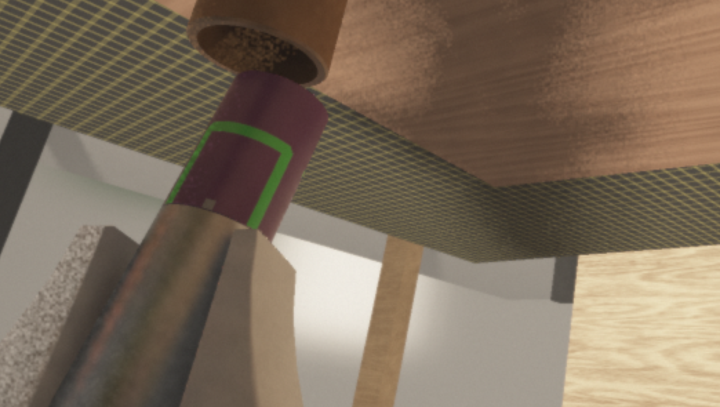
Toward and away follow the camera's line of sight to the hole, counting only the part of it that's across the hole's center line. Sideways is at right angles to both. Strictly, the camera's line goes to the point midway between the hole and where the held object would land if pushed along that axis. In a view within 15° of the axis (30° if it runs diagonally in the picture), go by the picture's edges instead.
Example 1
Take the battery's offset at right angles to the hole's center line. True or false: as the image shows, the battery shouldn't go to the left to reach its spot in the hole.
False
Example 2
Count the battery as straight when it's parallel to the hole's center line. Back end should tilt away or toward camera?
away
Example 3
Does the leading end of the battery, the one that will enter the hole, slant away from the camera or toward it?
away
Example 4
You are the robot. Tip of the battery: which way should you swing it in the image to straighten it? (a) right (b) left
b
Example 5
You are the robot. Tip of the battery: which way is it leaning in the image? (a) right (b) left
a
